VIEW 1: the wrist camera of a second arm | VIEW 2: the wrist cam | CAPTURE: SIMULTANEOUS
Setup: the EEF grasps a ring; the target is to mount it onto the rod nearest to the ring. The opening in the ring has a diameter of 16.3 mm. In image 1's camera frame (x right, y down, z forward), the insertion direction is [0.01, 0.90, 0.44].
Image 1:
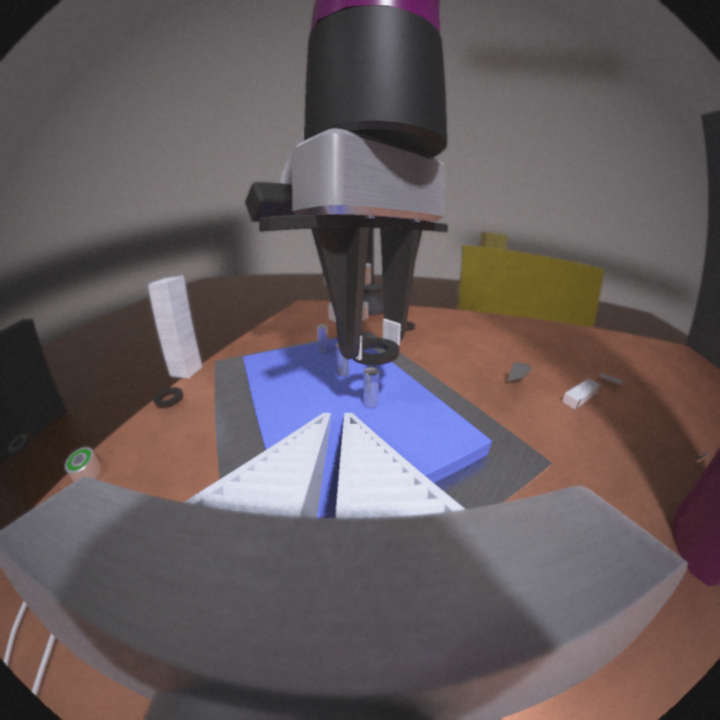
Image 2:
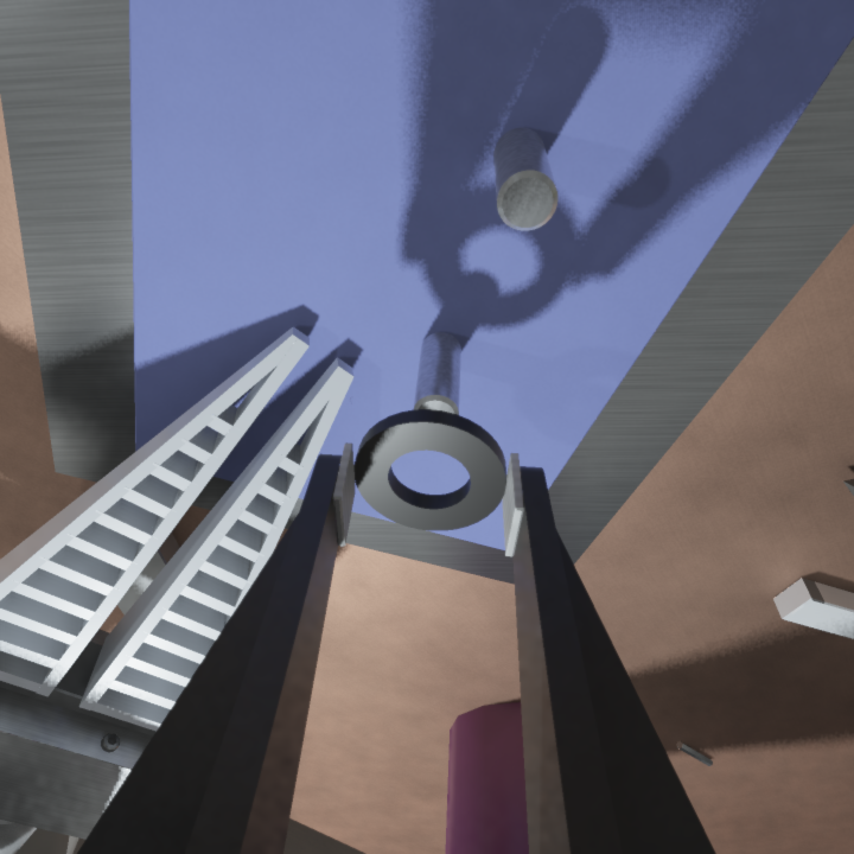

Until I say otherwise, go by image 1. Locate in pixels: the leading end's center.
[374, 353]
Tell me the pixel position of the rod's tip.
[371, 370]
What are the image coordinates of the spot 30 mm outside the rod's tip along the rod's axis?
[371, 325]
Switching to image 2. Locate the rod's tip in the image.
[435, 415]
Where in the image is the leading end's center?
[431, 466]
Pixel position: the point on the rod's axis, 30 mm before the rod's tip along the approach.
[426, 524]
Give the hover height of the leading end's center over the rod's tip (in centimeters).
1.26 cm
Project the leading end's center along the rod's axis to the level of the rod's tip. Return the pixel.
[434, 425]
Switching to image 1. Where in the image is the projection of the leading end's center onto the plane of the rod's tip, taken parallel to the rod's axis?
[374, 372]
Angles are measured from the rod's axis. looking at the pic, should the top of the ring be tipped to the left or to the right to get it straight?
right
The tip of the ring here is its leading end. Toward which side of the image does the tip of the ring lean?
Right
